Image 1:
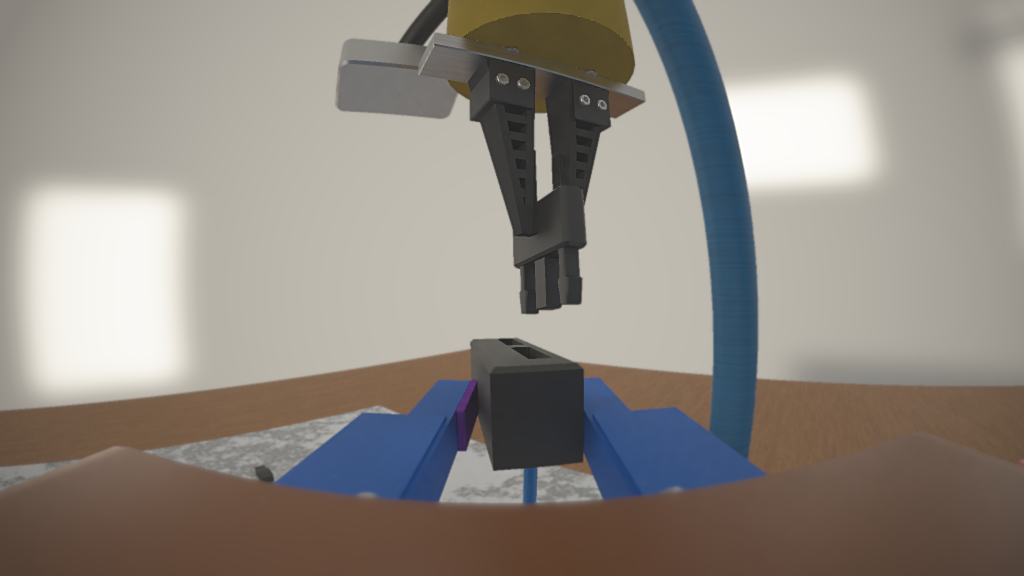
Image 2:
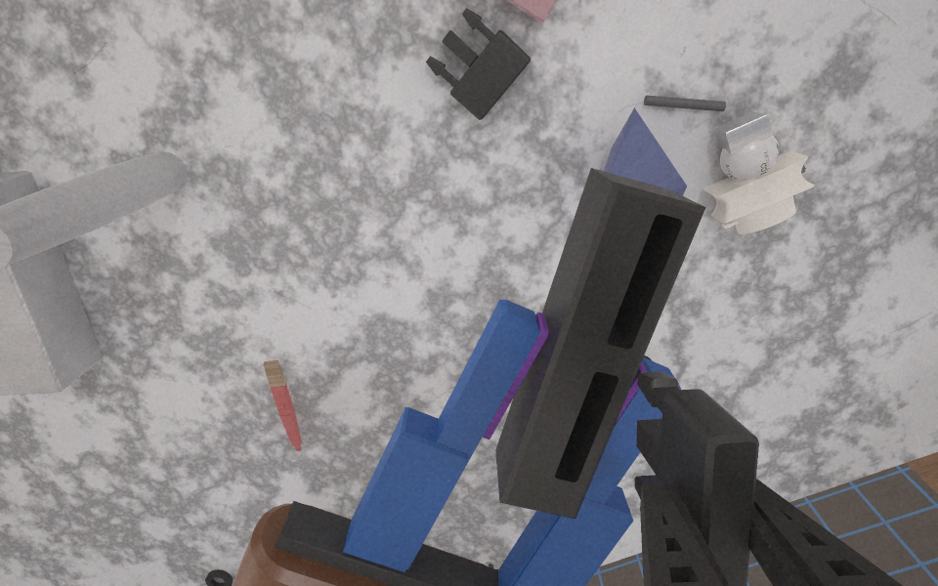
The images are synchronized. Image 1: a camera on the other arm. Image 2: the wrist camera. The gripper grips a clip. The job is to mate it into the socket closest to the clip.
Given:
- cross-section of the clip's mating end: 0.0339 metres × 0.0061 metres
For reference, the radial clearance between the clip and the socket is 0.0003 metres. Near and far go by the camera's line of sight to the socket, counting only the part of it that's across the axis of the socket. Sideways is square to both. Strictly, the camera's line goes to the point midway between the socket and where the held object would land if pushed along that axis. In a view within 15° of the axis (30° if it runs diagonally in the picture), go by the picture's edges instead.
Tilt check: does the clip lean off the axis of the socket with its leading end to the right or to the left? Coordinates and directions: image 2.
Left
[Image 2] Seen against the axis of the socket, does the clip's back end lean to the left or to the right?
Right
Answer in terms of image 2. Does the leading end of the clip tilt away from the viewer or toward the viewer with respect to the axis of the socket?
Away
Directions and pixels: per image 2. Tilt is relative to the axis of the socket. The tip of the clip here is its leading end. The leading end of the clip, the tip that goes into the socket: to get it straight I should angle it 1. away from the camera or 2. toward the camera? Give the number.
2
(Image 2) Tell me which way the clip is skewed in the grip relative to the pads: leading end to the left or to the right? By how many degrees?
Left, 3°
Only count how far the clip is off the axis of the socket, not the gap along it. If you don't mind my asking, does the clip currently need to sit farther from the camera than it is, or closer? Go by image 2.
farther
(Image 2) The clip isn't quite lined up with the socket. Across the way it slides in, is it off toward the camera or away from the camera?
toward
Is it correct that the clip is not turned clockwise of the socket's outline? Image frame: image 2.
Yes
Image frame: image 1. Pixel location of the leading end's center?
(549, 309)
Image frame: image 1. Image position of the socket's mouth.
(528, 352)
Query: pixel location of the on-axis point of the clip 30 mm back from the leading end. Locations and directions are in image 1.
(545, 224)
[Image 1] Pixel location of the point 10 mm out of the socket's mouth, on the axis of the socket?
(528, 319)
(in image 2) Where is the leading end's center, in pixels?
(648, 431)
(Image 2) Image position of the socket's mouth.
(585, 429)
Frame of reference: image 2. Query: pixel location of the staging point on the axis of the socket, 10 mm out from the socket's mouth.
(593, 452)
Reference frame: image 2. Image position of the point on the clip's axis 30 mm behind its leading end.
(707, 508)
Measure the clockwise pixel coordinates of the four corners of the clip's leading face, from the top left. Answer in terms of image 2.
(637, 372), (663, 371), (658, 486), (634, 488)
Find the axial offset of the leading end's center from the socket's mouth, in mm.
12.9 mm
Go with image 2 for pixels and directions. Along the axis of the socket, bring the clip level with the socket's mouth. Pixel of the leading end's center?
(633, 402)
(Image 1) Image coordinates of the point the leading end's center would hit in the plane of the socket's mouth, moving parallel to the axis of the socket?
(549, 347)
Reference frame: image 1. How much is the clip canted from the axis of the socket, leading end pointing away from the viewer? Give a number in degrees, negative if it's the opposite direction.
-7
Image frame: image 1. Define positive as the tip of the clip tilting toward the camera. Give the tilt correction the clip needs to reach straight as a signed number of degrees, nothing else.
-7
